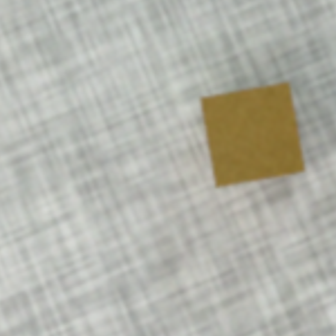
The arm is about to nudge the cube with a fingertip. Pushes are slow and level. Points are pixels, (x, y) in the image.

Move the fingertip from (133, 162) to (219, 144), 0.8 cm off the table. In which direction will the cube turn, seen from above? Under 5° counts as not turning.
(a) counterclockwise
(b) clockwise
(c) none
c
